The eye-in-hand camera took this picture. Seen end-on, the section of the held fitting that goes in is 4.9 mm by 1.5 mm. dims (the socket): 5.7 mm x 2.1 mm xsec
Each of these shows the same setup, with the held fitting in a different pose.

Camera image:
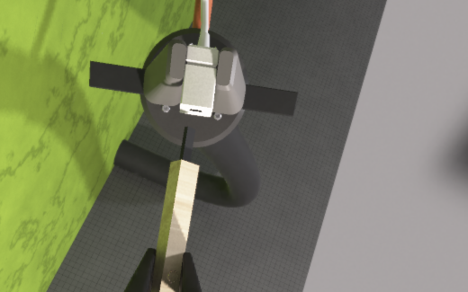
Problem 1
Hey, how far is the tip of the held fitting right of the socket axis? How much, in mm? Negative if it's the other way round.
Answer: -1.1

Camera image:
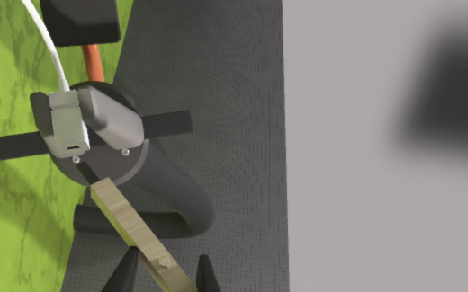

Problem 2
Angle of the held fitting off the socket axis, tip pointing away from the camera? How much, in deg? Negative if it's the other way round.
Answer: +17

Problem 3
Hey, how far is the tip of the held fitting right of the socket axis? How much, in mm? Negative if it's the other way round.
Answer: +2.1

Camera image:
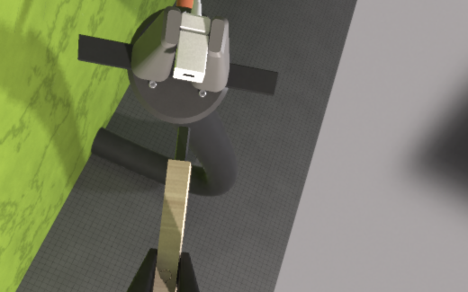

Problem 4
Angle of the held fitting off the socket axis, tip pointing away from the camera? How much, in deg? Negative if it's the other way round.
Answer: 0

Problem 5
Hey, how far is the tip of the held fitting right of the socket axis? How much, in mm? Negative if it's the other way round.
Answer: +0.6

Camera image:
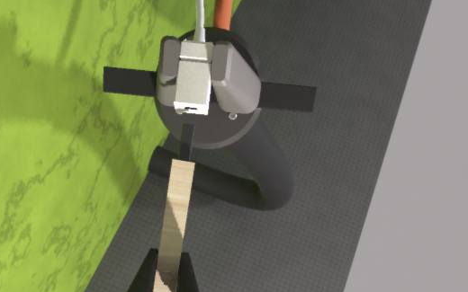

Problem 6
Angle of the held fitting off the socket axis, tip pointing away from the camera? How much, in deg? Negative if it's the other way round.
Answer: -6

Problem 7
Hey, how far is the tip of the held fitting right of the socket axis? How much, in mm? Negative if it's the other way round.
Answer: 0.0

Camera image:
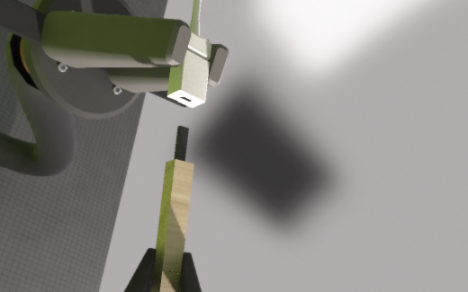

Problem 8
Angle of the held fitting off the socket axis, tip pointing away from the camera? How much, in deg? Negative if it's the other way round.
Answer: 0

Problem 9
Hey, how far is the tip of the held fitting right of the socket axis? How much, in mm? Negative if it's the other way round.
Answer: +0.5

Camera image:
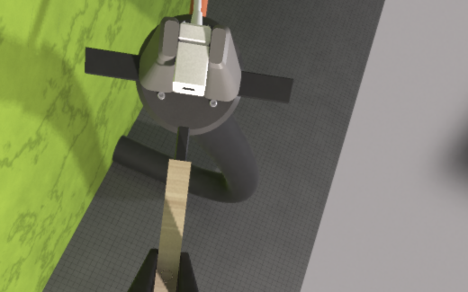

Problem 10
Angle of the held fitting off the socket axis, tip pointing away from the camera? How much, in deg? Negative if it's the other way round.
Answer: 0

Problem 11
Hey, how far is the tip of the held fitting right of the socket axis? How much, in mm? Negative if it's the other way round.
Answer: 0.0

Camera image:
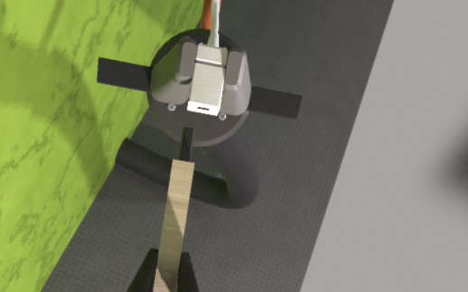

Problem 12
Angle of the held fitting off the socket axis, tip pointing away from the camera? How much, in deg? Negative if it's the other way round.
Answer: 0

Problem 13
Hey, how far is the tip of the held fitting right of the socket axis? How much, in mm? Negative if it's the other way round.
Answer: -4.5
